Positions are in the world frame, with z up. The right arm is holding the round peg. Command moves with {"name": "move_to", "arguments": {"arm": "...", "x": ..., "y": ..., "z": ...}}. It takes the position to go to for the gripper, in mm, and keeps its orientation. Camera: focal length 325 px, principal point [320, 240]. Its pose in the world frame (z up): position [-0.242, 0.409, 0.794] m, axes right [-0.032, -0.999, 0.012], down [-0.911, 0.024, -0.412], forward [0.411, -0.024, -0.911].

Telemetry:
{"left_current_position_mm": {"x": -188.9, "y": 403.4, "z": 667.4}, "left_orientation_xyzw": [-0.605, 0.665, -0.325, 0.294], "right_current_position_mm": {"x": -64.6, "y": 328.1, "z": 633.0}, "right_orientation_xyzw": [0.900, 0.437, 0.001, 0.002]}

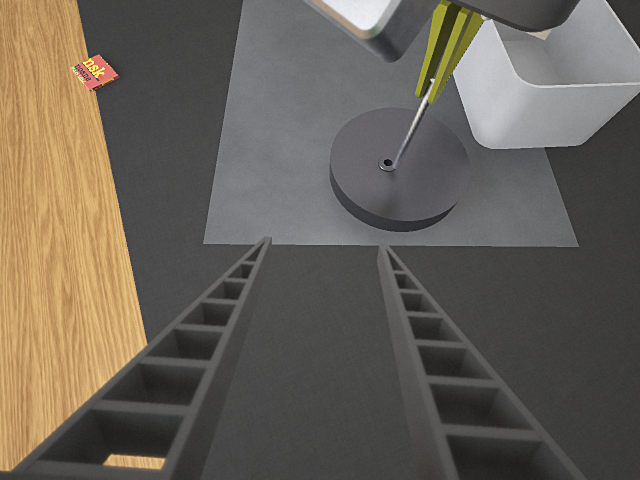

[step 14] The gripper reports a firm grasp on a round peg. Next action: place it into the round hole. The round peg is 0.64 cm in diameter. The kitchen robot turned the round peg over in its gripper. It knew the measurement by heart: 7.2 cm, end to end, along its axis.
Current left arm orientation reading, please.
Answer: [-0.605, 0.665, -0.325, 0.294]
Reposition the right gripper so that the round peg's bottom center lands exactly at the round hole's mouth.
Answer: {"name": "move_to", "arguments": {"arm": "right", "x": -57.4, "y": 332.6, "z": 628.9}}
